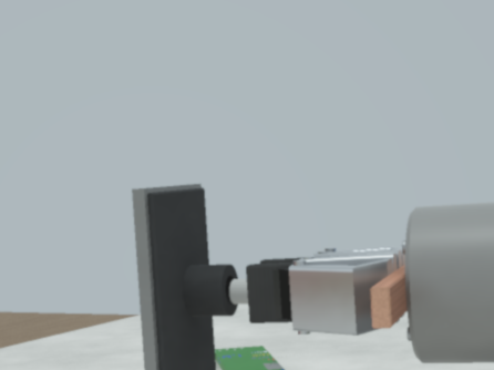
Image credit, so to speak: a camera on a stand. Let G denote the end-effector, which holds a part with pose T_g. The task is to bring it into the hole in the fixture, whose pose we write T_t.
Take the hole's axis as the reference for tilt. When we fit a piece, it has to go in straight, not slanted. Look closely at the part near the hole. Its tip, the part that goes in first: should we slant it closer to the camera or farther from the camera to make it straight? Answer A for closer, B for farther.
A

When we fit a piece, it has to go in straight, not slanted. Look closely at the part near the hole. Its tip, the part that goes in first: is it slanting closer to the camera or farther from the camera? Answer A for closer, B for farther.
B

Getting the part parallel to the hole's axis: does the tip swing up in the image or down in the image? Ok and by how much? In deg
1° down

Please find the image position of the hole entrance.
(230, 290)

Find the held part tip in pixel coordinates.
(234, 291)

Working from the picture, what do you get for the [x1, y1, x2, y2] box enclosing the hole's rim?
[225, 275, 235, 304]

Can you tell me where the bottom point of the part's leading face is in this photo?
(234, 303)

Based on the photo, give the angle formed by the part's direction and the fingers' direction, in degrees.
9

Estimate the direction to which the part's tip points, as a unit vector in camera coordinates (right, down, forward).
[-0.87, 0.01, 0.50]

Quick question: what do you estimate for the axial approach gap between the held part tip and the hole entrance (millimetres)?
2

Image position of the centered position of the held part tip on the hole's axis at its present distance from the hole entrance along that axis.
(234, 289)

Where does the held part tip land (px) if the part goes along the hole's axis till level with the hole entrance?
(230, 291)
